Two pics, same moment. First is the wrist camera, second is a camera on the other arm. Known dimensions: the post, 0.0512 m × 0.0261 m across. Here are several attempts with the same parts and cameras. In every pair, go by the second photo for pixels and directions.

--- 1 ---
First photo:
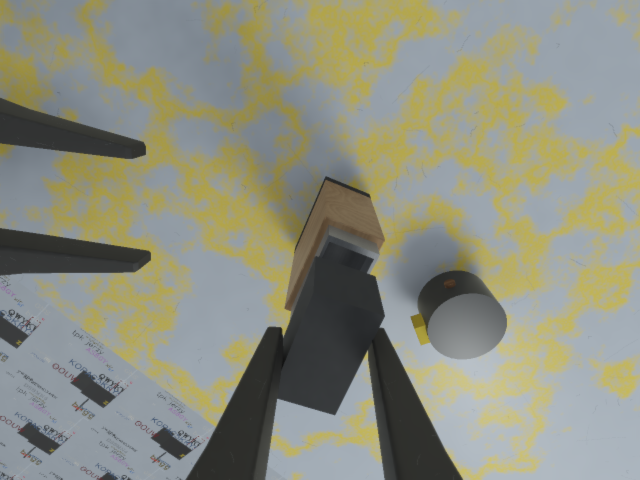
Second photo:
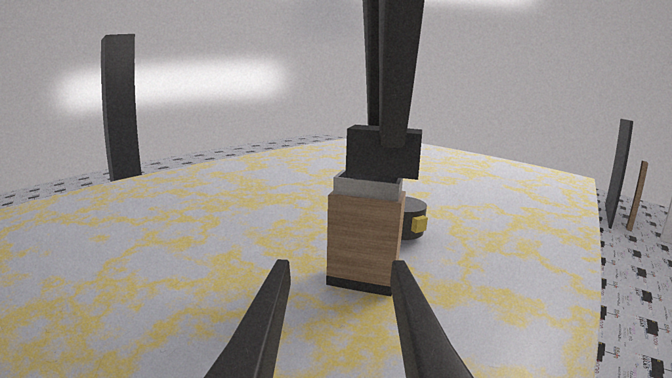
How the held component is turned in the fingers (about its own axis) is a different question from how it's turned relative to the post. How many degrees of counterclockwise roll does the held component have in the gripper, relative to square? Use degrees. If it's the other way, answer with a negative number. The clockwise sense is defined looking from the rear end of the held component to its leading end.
-20
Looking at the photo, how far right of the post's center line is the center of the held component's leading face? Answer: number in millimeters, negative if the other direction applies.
11.1
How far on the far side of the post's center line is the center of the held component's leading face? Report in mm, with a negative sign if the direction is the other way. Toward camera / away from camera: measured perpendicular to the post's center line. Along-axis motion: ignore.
-1.3
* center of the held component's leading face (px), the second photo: (383, 171)
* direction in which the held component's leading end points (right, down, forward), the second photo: [-0.03, 0.95, 0.30]
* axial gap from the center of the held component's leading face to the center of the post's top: 4.9 mm

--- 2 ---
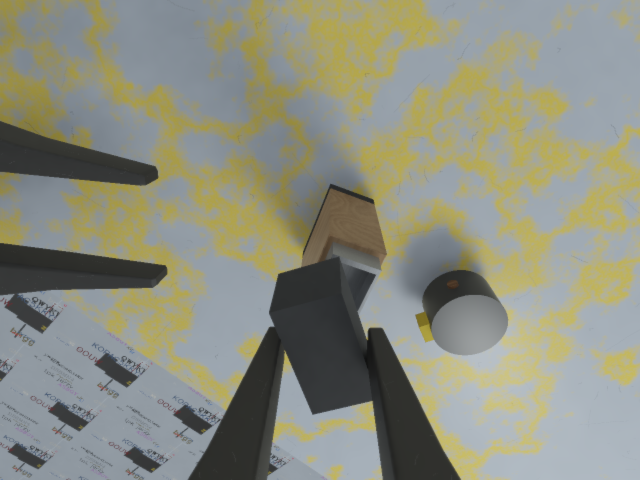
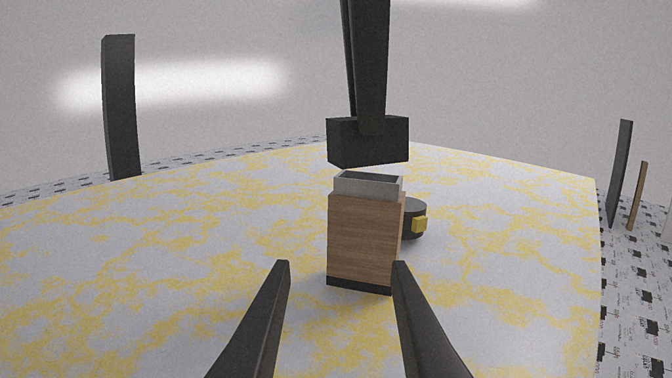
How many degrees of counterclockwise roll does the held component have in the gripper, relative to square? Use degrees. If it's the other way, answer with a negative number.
18
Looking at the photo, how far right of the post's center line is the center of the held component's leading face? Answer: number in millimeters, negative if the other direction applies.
-1.8
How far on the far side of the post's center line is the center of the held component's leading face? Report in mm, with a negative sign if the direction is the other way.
-6.5
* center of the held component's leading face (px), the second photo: (367, 161)
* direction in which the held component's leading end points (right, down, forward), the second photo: [0.04, 0.96, 0.29]
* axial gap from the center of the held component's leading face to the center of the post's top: 13.3 mm

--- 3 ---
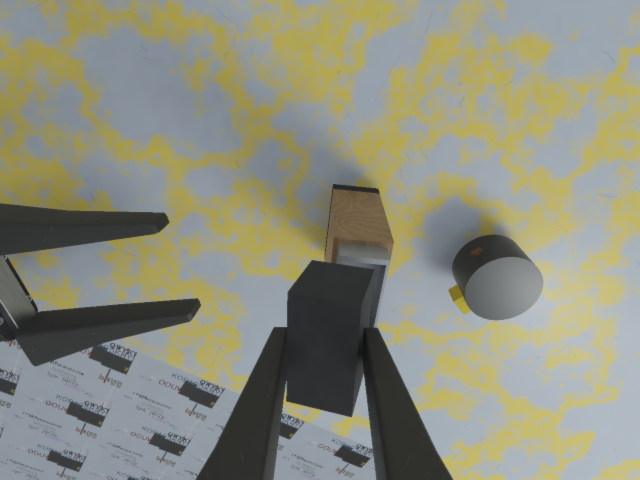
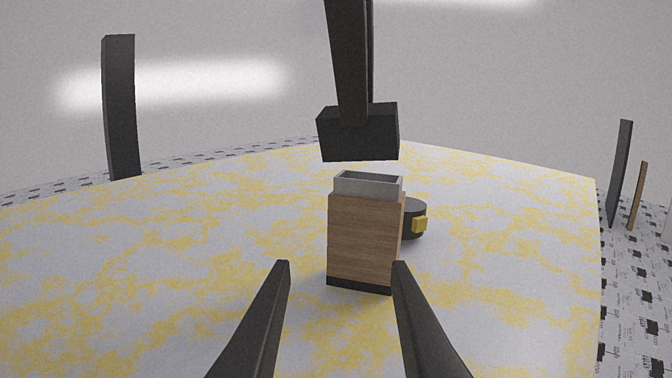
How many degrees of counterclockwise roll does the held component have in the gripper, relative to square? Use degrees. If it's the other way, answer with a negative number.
-2
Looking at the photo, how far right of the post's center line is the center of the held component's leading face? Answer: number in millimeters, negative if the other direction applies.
-6.0
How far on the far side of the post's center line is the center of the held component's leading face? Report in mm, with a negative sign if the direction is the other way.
-9.8
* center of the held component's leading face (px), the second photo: (362, 152)
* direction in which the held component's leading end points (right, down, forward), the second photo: [0.14, 0.85, 0.50]
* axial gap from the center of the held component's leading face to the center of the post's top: 20.8 mm

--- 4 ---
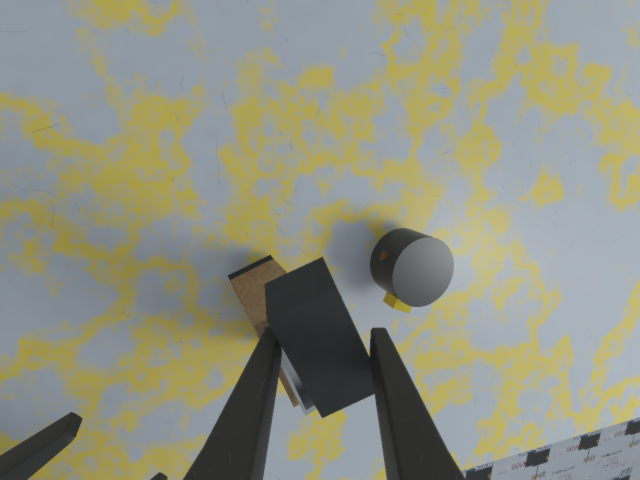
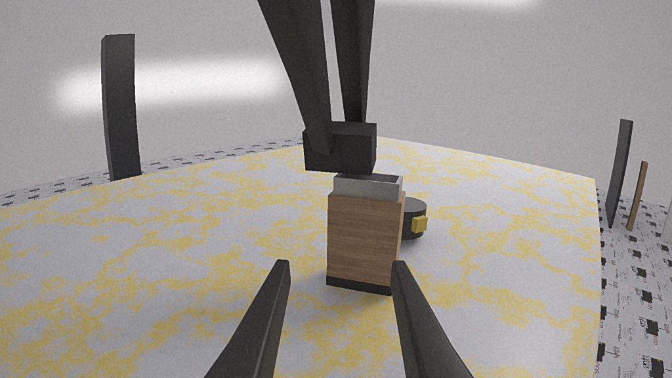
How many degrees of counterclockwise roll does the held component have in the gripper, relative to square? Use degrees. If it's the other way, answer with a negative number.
23
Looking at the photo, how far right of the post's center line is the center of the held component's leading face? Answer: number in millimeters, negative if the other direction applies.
-22.9
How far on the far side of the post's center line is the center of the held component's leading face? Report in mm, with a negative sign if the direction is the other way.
18.5
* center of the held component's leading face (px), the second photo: (341, 165)
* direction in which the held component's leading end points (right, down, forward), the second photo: [0.04, 0.86, 0.51]
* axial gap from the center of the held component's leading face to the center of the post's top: 3.8 mm
